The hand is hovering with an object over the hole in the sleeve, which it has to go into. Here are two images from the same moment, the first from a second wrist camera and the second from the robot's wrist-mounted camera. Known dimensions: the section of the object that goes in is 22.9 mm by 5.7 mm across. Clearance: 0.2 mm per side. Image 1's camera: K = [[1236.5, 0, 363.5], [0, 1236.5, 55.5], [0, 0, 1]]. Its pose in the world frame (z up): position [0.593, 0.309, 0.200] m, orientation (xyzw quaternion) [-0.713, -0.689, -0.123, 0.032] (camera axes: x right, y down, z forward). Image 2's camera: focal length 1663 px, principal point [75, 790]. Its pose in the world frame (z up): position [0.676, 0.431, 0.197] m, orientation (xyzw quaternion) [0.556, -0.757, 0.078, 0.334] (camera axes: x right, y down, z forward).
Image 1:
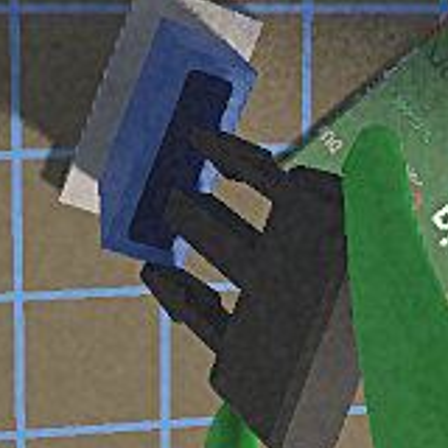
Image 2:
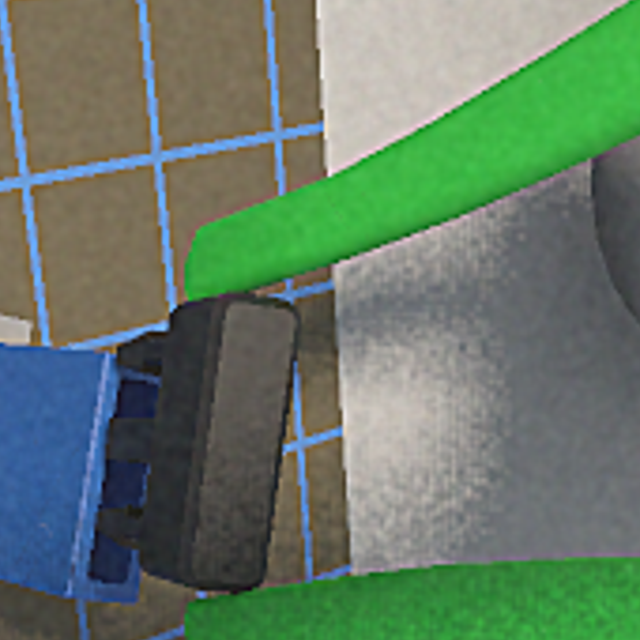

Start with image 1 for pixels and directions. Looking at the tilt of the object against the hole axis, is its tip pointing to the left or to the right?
Left
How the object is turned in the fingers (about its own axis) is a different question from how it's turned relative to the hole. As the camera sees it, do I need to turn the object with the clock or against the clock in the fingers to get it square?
against
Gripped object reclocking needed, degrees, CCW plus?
+4°
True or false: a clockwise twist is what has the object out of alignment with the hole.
False
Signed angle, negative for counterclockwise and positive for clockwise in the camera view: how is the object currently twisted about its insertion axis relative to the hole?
-2°
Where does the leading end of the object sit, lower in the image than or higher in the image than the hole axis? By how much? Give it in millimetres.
5.2 mm lower
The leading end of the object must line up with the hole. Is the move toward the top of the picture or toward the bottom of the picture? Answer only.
Up
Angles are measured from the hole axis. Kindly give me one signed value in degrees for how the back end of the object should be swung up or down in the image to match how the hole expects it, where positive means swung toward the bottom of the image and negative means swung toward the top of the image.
-9°
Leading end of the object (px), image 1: [185, 205]
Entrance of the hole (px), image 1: [180, 160]
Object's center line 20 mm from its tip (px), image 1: [262, 269]
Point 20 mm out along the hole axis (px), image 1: [193, 197]
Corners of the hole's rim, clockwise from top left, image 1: [190, 66], [235, 83], [170, 253], [124, 238]
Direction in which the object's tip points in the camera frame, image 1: [-0.55, -0.27, 0.79]
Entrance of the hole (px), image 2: [123, 482]
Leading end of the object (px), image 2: [129, 441]
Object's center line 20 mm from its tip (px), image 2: [183, 443]
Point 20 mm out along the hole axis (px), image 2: [239, 503]
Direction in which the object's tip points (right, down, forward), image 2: [-0.24, -0.21, 0.95]
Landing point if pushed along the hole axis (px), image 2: [115, 439]
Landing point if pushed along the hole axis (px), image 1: [183, 200]
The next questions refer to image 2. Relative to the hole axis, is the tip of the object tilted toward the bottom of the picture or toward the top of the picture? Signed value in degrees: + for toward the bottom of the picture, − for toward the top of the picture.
1
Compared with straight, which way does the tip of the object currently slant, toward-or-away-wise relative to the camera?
Away from the camera
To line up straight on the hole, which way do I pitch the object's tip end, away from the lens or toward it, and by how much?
Toward the lens, 23°
